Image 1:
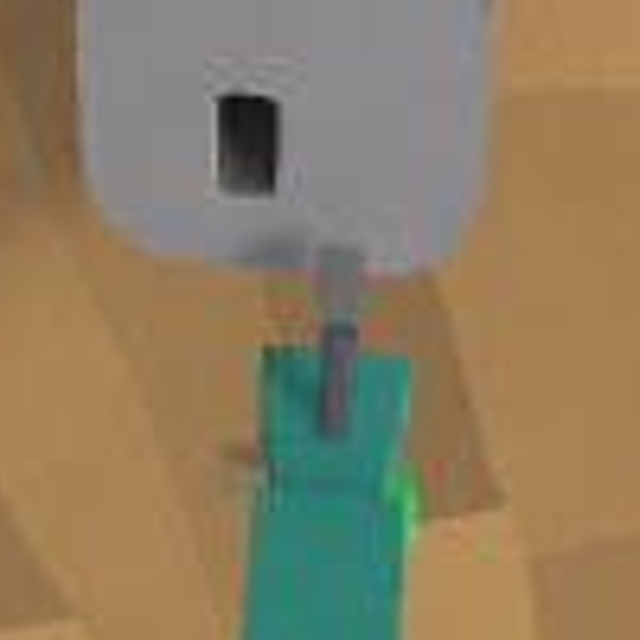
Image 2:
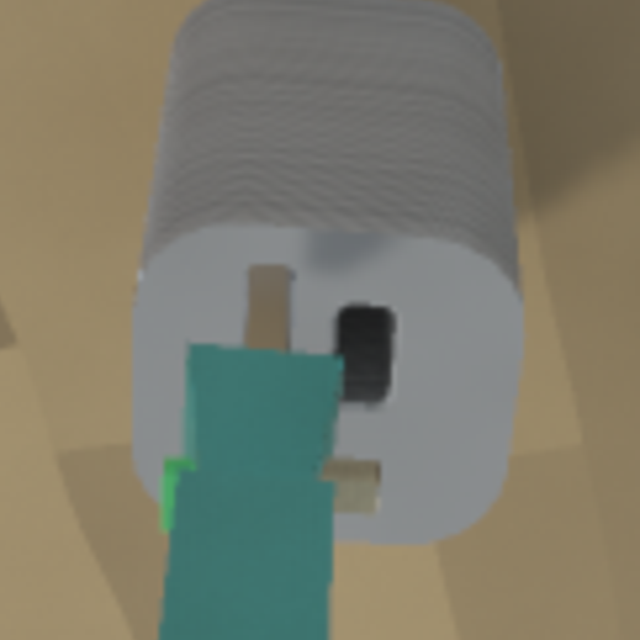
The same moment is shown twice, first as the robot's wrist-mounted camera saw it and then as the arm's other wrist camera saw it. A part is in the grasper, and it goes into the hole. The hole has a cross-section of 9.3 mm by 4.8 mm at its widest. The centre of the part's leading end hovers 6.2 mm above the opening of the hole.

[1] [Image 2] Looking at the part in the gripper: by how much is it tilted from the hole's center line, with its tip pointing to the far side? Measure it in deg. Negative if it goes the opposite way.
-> 0
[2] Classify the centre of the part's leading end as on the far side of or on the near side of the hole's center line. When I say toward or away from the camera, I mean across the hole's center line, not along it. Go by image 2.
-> near side
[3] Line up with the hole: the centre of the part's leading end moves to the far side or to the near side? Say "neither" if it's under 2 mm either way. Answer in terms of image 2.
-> far side
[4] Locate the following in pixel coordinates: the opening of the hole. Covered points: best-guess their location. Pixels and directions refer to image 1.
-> (246, 149)
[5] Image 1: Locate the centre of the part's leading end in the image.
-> (339, 284)
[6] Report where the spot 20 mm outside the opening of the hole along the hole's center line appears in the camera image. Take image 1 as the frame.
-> (227, 308)
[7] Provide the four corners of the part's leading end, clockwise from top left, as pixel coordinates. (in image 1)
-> (320, 242), (365, 246), (358, 325), (315, 321)
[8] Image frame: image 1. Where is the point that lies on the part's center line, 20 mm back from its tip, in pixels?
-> (330, 452)
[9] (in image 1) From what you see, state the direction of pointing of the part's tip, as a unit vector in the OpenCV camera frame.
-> [-0.01, -0.76, 0.65]
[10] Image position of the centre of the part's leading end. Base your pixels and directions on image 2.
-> (268, 308)
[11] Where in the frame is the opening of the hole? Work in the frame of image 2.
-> (363, 357)
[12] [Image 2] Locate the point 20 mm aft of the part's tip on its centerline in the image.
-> (257, 456)
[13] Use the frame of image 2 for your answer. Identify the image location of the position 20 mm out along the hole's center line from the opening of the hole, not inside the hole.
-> (362, 501)
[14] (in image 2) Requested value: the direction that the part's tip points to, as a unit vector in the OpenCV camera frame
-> [-0.02, -0.66, 0.75]
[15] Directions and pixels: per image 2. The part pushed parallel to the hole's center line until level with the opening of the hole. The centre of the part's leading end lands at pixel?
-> (271, 267)
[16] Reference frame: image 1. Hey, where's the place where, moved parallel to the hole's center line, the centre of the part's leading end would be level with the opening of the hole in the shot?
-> (342, 237)
